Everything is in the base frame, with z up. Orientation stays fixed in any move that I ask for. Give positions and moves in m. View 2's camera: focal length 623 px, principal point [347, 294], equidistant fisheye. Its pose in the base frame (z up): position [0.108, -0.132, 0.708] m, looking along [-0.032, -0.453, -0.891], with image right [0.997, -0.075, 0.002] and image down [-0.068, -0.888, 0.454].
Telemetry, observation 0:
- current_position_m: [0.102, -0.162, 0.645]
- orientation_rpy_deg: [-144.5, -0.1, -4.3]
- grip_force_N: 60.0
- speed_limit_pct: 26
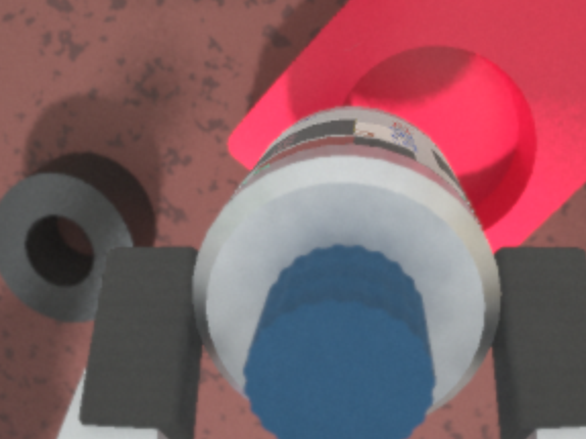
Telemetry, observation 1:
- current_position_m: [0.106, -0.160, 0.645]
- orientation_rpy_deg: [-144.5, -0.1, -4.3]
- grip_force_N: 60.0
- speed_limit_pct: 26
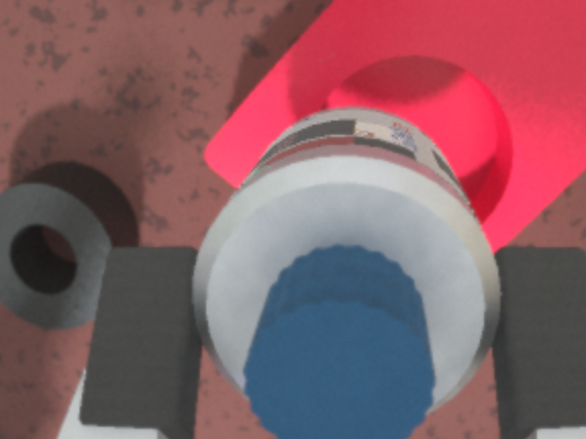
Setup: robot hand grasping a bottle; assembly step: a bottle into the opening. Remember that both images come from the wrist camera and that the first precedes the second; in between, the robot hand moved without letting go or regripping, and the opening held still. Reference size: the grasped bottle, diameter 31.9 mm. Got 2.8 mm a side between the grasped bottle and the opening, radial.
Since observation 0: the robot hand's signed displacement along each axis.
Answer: [0.004, 0.002, 0.000]

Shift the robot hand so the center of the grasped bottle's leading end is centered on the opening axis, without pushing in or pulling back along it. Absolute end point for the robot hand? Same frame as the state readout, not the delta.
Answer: [0.117, -0.158, 0.645]

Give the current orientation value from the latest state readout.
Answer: [-144.5, -0.1, -4.3]
